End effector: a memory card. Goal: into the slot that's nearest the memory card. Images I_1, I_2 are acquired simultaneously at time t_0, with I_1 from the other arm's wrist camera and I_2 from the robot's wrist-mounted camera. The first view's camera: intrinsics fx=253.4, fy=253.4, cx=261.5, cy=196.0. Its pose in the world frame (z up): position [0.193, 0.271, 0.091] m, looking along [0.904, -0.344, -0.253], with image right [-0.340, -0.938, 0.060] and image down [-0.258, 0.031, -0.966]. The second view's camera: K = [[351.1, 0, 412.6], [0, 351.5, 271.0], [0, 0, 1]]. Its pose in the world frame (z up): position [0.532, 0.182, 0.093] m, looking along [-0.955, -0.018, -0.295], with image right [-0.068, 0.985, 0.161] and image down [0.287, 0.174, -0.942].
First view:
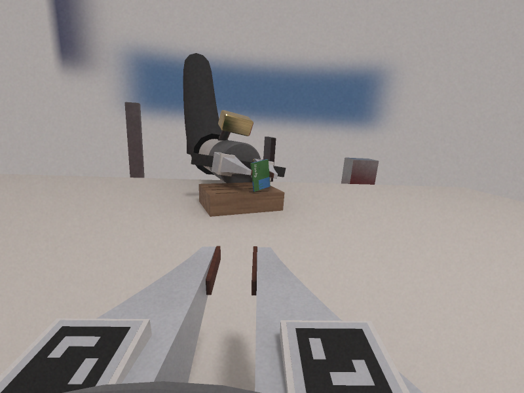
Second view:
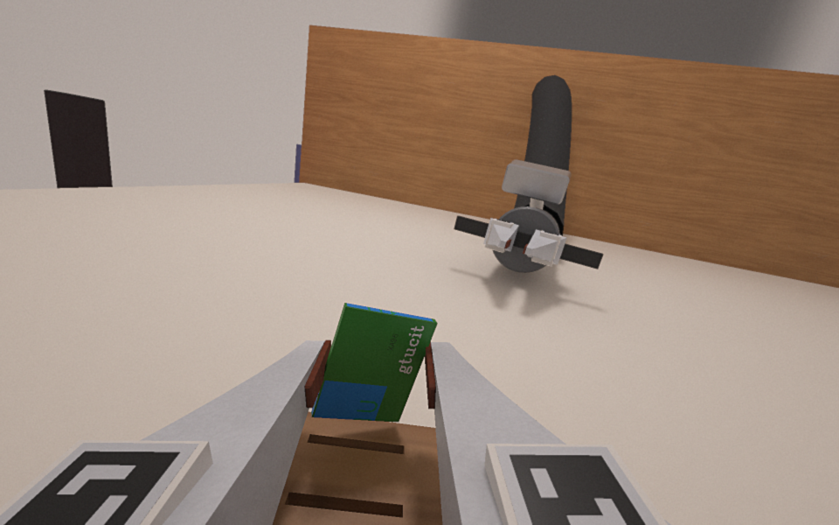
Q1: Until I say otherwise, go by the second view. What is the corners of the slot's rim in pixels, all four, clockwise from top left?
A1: (310, 434), (404, 445), (404, 454), (306, 442)
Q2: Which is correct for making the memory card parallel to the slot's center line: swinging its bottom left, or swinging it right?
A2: right
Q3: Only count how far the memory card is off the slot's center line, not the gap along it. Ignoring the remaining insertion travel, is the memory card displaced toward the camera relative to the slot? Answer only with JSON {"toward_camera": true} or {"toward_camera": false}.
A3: {"toward_camera": false}
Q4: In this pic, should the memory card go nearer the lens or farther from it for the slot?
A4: Nearer
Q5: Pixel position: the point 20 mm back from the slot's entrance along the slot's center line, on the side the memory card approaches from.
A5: (366, 378)
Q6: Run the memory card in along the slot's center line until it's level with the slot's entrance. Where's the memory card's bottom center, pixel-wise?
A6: (354, 430)
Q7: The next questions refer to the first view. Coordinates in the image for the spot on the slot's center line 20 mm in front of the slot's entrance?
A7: (260, 174)
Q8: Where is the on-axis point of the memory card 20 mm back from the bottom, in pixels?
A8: (260, 171)
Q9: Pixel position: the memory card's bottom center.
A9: (262, 188)
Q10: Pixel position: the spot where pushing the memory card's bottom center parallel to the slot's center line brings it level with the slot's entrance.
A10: (261, 192)
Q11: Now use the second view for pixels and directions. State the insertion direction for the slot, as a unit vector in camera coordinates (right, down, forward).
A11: [-0.16, 0.94, 0.29]
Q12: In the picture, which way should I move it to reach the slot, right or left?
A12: right
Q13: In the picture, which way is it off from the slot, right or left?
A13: left
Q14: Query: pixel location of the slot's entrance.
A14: (356, 444)
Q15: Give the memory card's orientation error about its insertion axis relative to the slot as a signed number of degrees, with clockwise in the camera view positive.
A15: -16°
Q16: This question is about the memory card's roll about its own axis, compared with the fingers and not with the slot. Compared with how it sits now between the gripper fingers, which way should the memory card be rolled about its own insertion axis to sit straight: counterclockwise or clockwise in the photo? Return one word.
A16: clockwise
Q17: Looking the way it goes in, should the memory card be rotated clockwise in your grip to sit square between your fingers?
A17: Yes
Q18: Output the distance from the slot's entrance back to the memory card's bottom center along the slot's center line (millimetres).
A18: 4.1
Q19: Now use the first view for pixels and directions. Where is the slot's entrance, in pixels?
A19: (259, 191)
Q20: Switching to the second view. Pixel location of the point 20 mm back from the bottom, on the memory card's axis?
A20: (378, 354)
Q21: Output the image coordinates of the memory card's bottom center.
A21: (356, 417)
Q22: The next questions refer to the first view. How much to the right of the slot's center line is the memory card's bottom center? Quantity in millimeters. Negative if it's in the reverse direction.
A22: 3.1
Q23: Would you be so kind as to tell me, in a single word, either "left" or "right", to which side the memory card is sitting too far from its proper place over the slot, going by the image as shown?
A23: right
